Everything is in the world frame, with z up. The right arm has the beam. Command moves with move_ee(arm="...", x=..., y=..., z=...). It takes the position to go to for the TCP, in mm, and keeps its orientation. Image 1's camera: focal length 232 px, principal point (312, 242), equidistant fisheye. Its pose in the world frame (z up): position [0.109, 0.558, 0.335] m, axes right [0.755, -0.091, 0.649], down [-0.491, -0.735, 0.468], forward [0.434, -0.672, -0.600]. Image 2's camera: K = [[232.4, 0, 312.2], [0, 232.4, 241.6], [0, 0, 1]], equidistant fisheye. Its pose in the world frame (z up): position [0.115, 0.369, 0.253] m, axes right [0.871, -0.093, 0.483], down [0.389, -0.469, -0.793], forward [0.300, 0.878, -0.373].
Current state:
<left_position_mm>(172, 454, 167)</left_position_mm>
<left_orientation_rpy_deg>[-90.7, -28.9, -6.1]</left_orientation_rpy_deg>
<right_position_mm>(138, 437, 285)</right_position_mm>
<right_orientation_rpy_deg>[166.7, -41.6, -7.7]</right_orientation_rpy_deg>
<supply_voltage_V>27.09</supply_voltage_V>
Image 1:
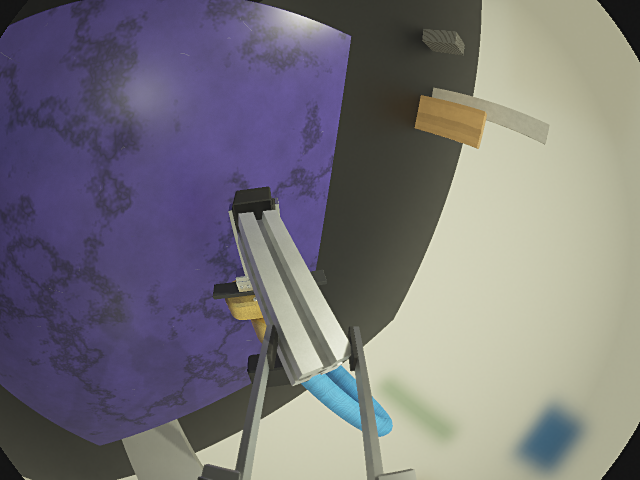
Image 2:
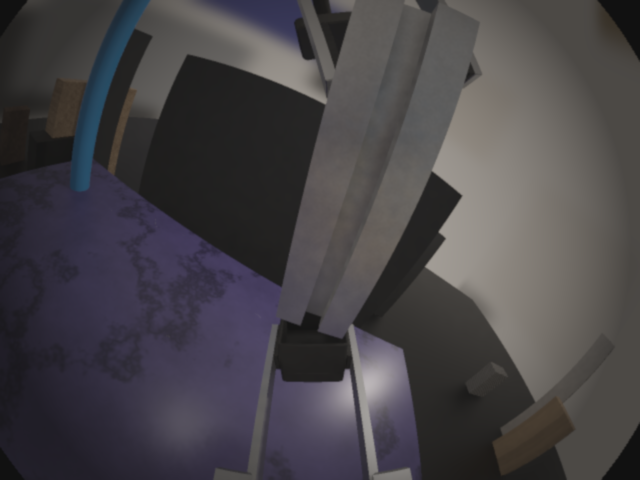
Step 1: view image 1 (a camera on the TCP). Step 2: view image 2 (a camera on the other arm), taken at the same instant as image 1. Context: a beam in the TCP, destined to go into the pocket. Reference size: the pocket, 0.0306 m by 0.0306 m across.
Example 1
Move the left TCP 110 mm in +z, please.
move_ee(arm="left", x=172, y=454, z=277)

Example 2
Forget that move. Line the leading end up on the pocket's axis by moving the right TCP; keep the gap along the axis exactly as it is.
move_ee(arm="right", x=137, y=438, z=284)
